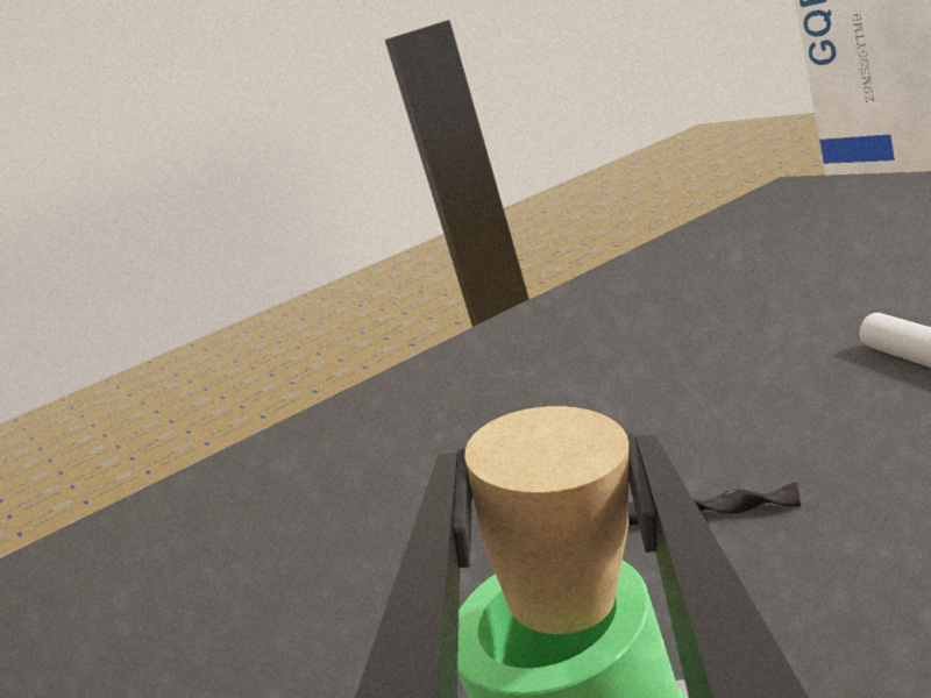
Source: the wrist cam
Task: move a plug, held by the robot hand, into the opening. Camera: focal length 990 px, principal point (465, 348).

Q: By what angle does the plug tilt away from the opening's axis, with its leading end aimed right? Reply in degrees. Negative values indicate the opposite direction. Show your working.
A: Leading end at (560, 597)
30 mm back along its center line: (548, 473)
If it were straight, that would be at (518, 478)
The difference has a component of 29.6 px right
At about 5.16 px/mm, that's 29.6 / 5.16 = 5.7 mm
Its tail end leans asin(5.7 / 30) = 11° that way, so its leading end points left
Answer: -11
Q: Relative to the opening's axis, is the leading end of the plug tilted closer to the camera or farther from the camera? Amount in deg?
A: 2 degrees farther
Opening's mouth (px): (546, 614)
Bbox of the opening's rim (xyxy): [478, 567, 616, 668]
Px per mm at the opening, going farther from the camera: 3.1
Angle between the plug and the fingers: 90 degrees
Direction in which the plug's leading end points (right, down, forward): [0.12, 0.90, 0.42]
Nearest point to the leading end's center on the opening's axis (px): (541, 601)
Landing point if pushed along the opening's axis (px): (565, 610)
